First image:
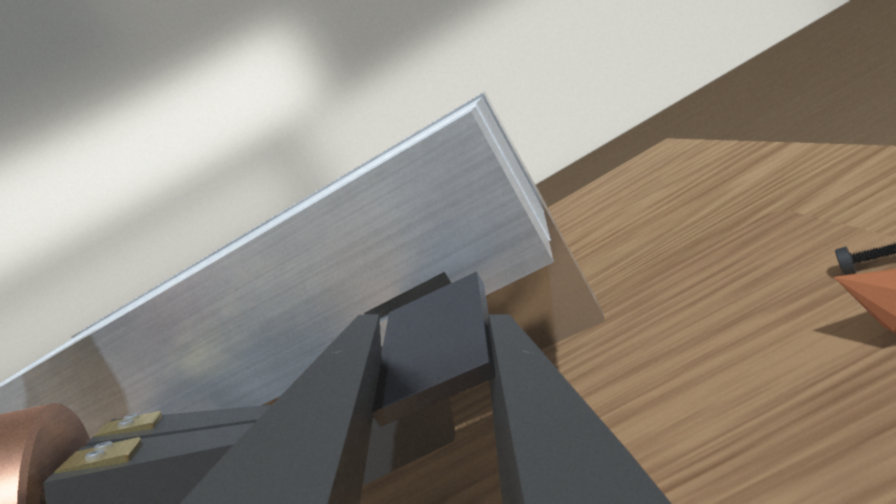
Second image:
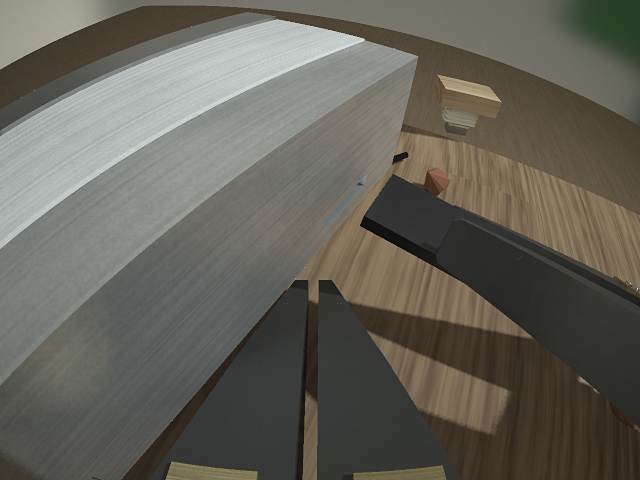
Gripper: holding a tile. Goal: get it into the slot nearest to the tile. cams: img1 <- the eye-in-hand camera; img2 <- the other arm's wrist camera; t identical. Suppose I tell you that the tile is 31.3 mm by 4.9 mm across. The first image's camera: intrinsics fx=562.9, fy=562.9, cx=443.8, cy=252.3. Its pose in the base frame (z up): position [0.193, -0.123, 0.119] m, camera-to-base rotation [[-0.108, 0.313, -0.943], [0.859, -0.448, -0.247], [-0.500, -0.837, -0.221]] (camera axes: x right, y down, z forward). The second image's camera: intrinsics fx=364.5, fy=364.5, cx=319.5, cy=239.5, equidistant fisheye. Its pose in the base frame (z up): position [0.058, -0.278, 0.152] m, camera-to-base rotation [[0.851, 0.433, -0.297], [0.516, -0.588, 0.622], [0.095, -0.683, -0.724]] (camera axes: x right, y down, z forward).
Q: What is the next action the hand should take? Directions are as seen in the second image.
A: Tilt the tile's rear end 3° toward the top of the picture and 7° to the near side, pivoting on its tip. Twist it 3° counterclockwise, as seen from its rear end. Shift the tile 5.9 mm toward the bottom of the picture and 9.6 mm to the near side. Then slide it straight in.
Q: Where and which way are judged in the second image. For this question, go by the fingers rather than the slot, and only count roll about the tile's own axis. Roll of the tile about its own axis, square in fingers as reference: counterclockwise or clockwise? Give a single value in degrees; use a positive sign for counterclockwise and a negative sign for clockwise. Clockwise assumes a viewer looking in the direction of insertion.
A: +28
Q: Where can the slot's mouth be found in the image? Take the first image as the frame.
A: (407, 299)
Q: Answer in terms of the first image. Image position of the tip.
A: (435, 298)
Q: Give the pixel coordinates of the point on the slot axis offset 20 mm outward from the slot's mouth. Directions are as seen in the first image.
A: (396, 325)
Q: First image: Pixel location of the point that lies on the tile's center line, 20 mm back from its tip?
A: (435, 330)
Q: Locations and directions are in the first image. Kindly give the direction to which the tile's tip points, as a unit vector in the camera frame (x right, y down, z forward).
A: [0.00, -0.38, 0.92]
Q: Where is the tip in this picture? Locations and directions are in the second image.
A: (377, 197)
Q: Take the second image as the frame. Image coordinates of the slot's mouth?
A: (346, 201)
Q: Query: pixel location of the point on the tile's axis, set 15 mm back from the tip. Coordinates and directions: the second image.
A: (413, 216)
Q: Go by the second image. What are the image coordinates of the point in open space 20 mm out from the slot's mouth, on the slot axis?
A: (398, 225)
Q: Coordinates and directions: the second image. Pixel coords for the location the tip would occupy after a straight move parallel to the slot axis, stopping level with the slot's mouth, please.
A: (359, 189)
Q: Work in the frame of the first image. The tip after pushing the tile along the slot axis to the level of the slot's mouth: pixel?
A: (438, 289)
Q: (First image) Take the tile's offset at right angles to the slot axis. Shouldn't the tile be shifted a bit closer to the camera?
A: No
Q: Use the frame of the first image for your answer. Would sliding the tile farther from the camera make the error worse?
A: No
